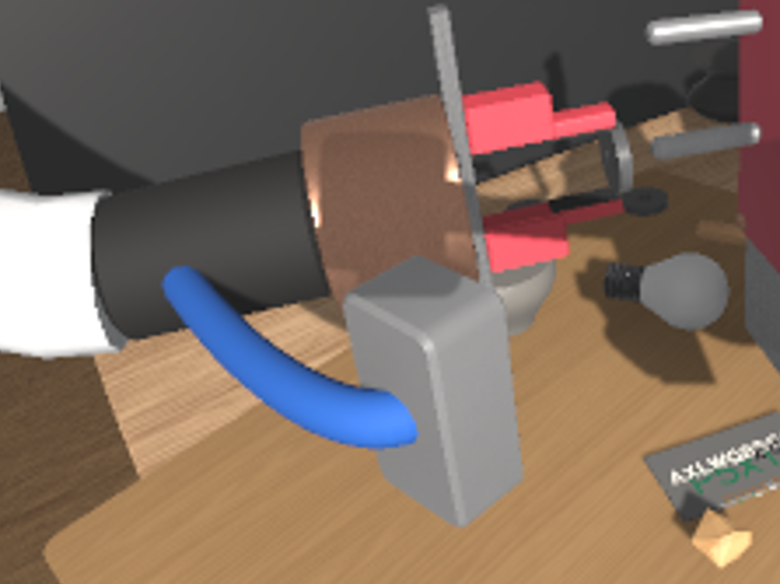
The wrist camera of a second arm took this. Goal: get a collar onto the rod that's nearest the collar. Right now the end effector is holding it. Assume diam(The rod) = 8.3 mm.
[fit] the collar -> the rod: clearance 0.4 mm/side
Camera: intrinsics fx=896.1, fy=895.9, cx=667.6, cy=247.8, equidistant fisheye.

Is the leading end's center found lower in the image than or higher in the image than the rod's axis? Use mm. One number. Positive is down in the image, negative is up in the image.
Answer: 0
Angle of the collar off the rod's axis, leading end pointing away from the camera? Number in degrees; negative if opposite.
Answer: 0
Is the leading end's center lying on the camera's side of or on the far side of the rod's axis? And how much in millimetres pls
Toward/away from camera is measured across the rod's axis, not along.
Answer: Hard to tell from this view: probably between 8 mm to the camera's side and 11 mm to the far side. I'd look again from closer, or from another side.
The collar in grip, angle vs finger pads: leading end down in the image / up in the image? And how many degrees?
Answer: Unclear from this view: somewhere between 41 degrees up and 25 degrees down. I'd look again from closer, or from another side.
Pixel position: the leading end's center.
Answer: [622, 154]
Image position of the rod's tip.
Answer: [652, 149]
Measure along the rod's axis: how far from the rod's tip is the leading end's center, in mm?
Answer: 11 mm
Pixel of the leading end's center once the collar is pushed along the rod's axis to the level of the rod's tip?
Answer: [652, 149]
